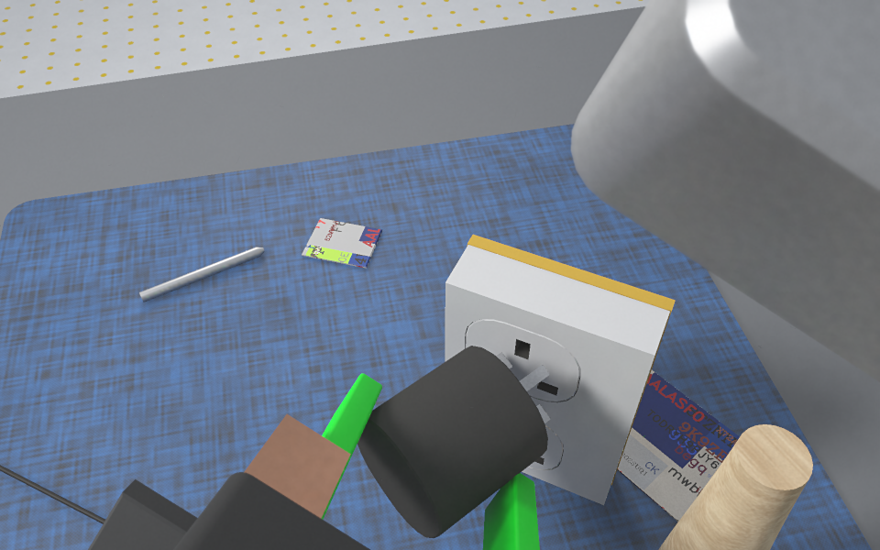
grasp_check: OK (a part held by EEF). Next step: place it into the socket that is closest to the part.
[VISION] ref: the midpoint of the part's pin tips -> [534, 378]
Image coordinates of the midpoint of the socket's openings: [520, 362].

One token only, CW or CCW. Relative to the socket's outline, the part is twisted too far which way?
CW

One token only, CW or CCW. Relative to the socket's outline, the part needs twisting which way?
CCW

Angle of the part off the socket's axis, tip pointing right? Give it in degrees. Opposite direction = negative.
26

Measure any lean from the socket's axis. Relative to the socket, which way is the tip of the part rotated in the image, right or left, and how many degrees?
Right, 26 degrees

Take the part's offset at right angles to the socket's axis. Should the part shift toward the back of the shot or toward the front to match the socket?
Toward the back

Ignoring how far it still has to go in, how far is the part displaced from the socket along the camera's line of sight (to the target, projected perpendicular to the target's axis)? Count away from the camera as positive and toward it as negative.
-8 mm

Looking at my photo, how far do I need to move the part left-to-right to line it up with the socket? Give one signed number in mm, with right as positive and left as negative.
-7 mm

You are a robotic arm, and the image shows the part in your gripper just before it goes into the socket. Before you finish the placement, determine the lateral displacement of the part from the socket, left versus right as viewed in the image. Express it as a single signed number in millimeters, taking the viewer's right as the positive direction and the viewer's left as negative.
+7 mm
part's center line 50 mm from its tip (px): [417, 463]
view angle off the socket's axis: 56°
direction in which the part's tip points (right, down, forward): [0.78, -0.47, 0.42]
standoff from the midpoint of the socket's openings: 9 mm
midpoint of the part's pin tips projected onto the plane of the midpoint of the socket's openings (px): [543, 358]
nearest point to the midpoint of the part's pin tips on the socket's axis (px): [511, 381]
